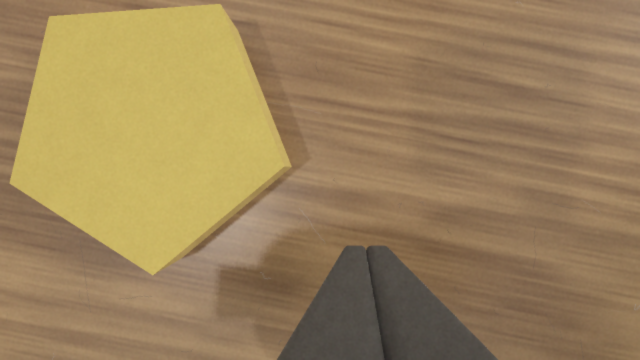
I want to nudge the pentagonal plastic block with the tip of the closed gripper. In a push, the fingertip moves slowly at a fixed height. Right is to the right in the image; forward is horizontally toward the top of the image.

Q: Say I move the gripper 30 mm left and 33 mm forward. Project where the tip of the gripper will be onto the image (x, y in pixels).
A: (259, 135)

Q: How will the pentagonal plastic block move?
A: It slides, and turns counterclockwise by about 10° (seen from above).

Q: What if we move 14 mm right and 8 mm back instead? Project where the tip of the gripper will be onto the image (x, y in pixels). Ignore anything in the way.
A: (415, 280)
